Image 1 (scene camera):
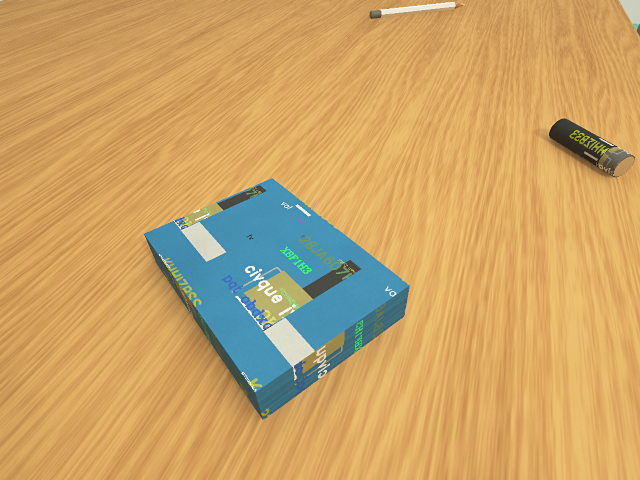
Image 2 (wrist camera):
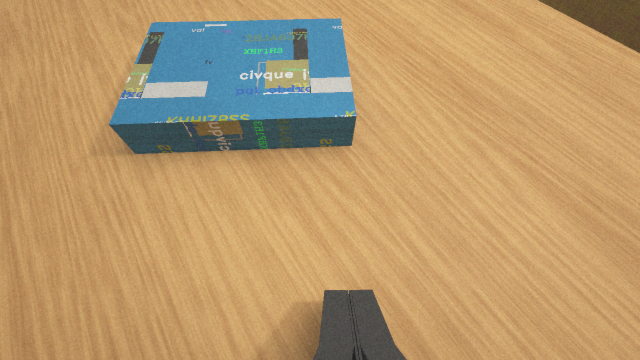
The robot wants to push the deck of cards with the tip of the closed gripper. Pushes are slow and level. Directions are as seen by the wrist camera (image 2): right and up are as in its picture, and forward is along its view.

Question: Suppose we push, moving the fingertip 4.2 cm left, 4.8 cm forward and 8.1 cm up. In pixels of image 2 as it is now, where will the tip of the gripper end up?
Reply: [251, 94]

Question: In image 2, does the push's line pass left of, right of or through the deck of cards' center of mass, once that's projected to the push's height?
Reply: Through it

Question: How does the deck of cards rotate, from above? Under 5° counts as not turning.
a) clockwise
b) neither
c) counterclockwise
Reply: b
